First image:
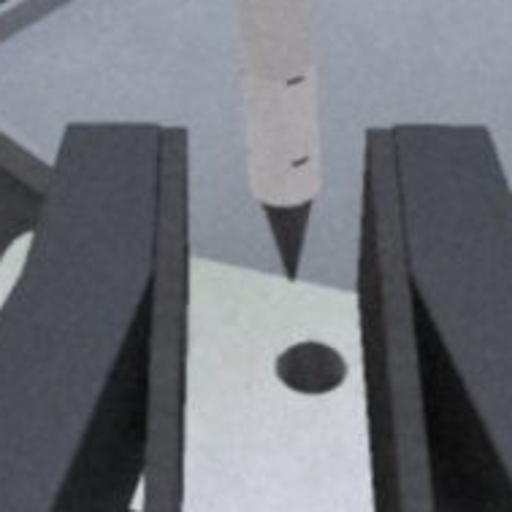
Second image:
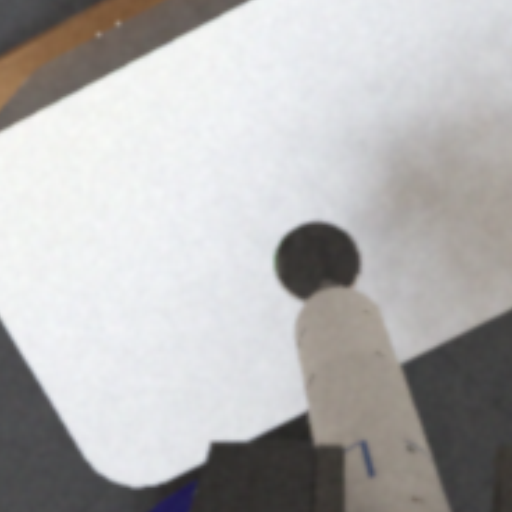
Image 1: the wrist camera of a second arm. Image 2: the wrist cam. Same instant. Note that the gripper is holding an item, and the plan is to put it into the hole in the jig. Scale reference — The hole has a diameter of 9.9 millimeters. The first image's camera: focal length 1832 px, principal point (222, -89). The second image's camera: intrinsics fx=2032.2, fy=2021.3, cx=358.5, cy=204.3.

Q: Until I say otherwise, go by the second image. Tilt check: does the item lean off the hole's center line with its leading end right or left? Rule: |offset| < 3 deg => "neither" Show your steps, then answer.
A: Leading end at (326, 283)
50 mm back along its center line: (372, 454)
If it were straight, that would be at (314, 454)
The difference has a component of 58.2 px right
At about 11.91 px/mm, that's 58.2 / 11.91 = 4.9 mm
Its rear end leans asin(4.9 / 50) = 6° that way, so its leading end points left
Answer: Left
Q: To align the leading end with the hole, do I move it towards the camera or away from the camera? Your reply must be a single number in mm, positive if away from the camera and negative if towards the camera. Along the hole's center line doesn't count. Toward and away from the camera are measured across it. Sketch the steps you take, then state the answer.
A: The second image: leading end at (326, 283), hole at (317, 263)
The first image: leading end at (291, 280), hole at (311, 366)
Let g be the gap along the axis, d the offset away from the second image's camera, and s the offset to the right in the second image
s ≈ 1.2 mm
In the second image it looks 2.0 mm out along the axis: 0.28 g + 0.96 d - 0.01 s = 2.0
In the first image it looks 11.2 mm out along the axis: 0.67 g + 0.52 d + 0.53 s = 11.2
Solving: g = 18.3 mm, d = -3.2 mm
Answer: 3.2
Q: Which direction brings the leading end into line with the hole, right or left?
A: Left
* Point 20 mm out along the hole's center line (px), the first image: (315, 265)
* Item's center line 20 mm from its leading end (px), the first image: (284, 163)
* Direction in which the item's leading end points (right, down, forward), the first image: [0.07, 0.86, 0.50]
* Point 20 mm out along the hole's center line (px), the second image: (312, 315)
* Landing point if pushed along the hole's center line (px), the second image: (329, 237)
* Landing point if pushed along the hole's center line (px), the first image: (289, 372)
